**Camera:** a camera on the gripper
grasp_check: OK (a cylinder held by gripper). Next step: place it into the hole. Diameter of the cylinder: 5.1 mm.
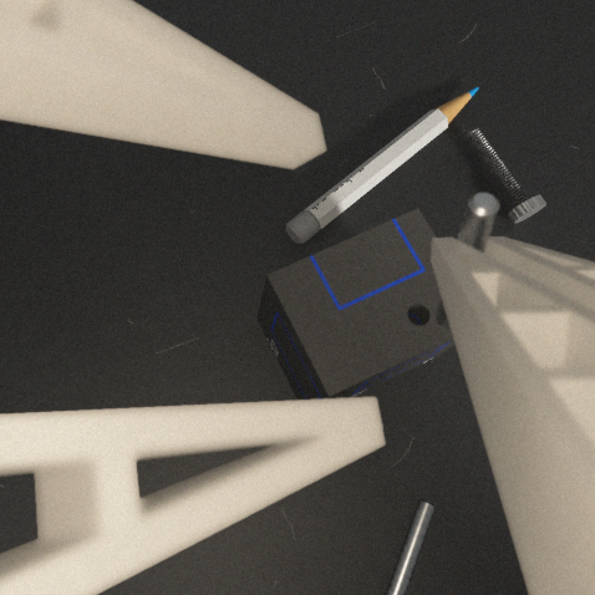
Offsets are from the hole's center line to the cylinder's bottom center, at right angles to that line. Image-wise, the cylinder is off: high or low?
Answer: Low
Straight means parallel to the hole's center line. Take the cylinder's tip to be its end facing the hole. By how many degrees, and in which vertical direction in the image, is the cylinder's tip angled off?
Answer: 14° down
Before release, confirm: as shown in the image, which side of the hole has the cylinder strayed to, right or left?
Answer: Left
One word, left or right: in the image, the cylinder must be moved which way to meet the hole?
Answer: right
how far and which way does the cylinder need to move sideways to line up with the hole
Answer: 3.4 mm right
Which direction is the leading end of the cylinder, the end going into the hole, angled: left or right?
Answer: right
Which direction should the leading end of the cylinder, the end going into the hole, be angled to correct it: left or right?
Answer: left
